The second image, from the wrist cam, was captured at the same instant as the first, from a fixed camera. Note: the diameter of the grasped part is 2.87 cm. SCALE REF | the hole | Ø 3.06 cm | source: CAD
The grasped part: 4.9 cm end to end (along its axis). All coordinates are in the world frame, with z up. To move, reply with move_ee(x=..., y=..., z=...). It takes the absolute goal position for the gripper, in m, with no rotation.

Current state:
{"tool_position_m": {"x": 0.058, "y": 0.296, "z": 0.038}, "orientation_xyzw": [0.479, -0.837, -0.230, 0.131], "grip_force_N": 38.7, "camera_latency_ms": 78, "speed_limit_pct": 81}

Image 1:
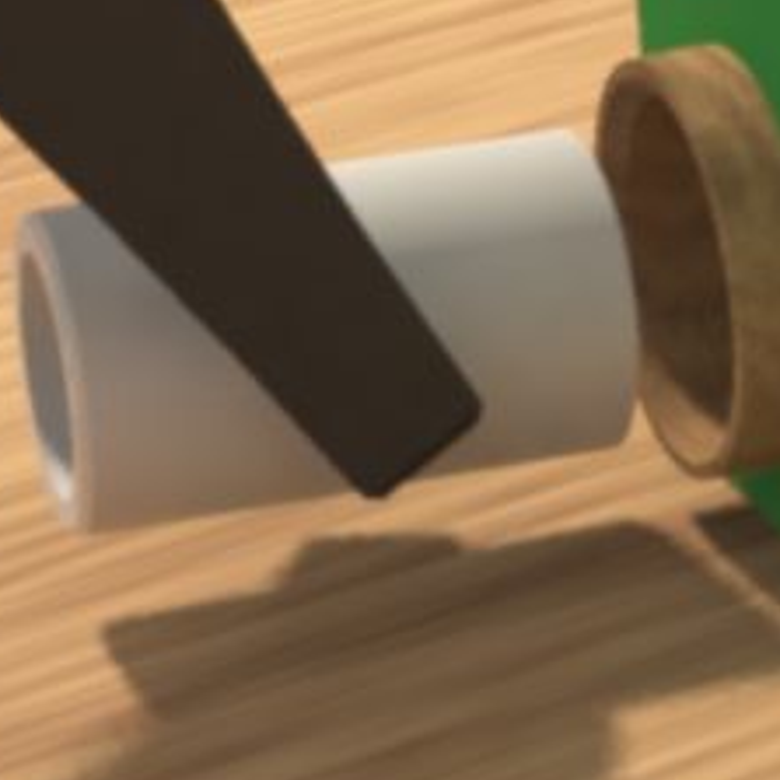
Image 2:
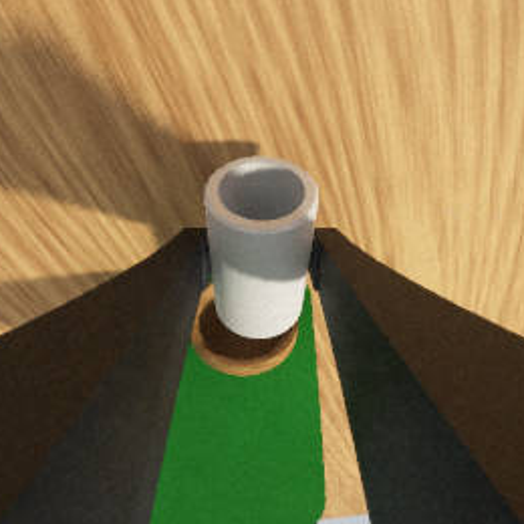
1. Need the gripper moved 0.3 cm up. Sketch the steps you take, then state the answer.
Now at {"x": 0.058, "y": 0.296, "z": 0.038}
Move by {"x": 0.000, "y": 0.000, "z": 0.003}
x: 0.058 + 0.000 = 0.058
y: 0.296 + 0.000 = 0.296
z: 0.038 + 0.003 = 0.041
Answer: move_ee(x=0.058, y=0.296, z=0.041)
